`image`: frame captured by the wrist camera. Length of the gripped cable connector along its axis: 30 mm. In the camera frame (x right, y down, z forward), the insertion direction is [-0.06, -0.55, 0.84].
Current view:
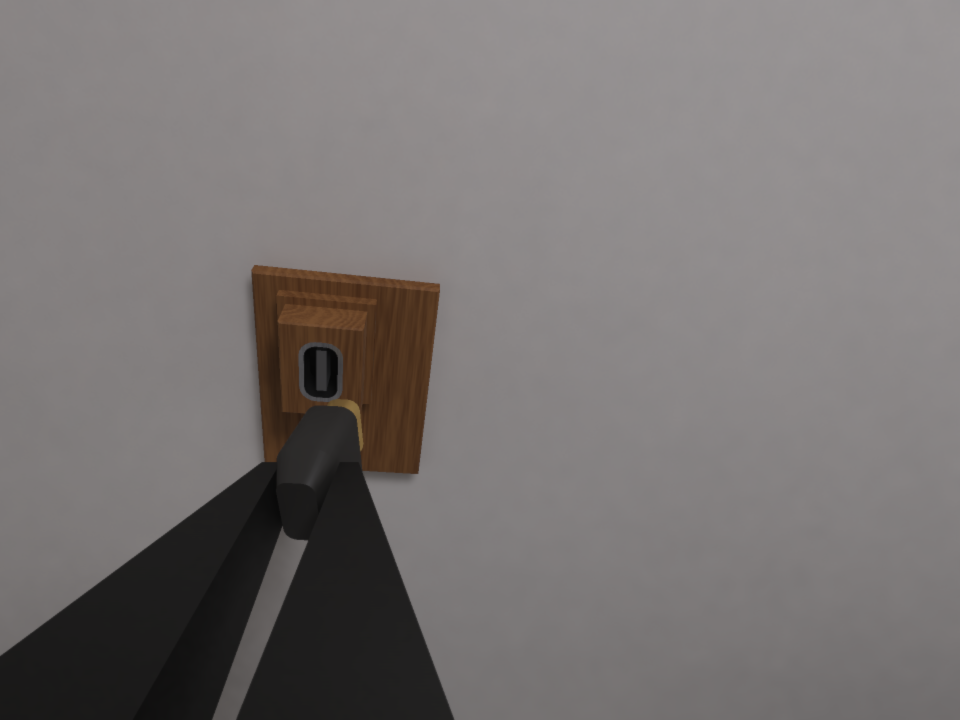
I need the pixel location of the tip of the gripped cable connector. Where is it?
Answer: (345, 425)
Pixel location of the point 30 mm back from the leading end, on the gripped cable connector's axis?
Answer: (299, 512)
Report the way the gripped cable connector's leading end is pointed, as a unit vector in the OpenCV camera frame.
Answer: [0.09, -0.45, 0.89]
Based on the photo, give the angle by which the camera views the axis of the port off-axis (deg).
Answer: 35.8°
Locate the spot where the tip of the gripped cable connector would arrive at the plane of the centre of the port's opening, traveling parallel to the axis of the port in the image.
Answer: (351, 398)
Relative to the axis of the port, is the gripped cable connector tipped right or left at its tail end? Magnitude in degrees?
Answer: left, 10.4°
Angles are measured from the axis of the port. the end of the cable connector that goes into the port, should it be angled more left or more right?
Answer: left
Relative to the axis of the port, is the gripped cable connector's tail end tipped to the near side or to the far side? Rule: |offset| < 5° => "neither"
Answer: neither
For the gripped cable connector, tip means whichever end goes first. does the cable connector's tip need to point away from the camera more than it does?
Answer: no
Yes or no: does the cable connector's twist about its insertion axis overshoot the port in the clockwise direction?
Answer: No
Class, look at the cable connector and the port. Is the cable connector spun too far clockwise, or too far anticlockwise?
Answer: anticlockwise
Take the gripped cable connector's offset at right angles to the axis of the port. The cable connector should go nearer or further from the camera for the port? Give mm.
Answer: Nearer, 5.5 mm.
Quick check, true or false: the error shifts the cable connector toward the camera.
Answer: False
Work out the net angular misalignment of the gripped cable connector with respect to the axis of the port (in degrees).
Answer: 11.0°
